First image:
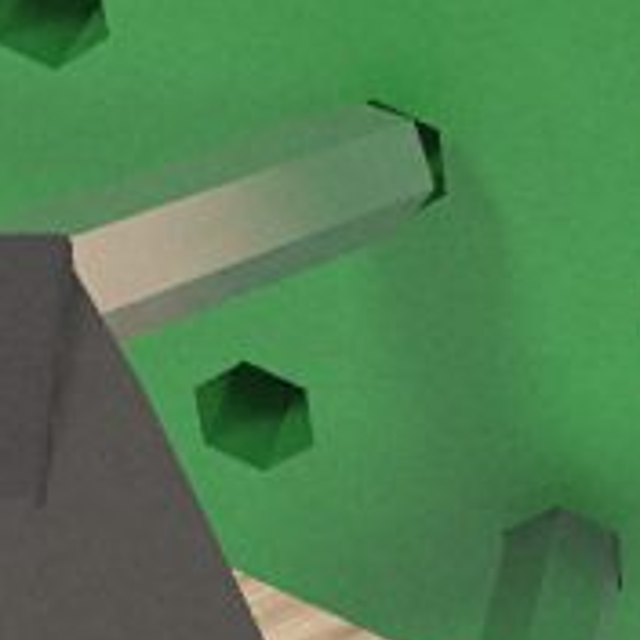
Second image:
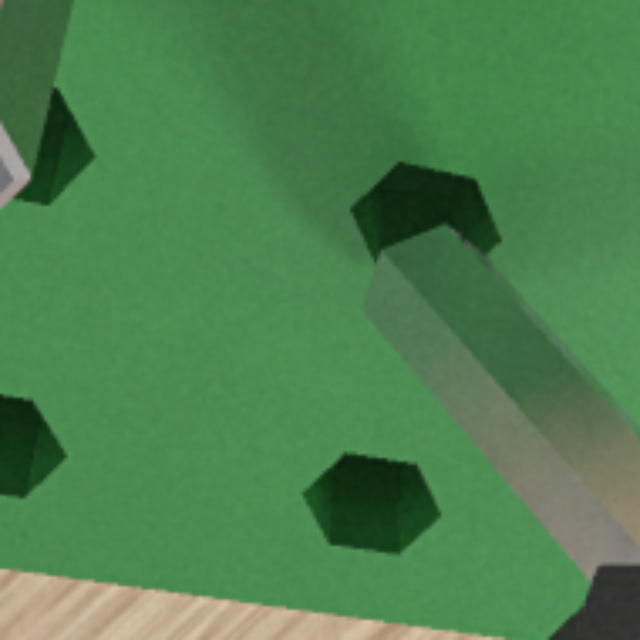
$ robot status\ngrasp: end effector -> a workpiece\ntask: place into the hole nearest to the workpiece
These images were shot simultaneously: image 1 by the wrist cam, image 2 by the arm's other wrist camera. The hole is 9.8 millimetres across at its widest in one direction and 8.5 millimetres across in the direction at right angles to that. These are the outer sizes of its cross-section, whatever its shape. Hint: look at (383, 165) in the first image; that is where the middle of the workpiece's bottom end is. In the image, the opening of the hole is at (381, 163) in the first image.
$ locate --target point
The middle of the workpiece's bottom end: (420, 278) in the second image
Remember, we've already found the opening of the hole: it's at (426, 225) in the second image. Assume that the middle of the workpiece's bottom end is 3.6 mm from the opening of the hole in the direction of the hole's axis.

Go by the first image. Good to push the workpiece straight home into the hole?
No. Tilt the workpiece's back end 29 deg to the right, pivoting on its tip. Roll it 21 deg clockwise, as seen from its back end. Shift the workpiece 2.0 mm away from the viewer. Then push it straight in.
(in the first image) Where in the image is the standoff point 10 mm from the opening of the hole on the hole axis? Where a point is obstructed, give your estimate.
(352, 236)
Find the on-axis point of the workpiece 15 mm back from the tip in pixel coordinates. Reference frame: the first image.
(238, 218)
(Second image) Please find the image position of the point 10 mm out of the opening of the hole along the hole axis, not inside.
(425, 306)
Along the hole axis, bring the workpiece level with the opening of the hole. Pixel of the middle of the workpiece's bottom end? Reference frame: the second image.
(421, 250)
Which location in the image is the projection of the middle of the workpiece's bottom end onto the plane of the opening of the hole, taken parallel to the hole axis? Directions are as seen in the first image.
(393, 141)
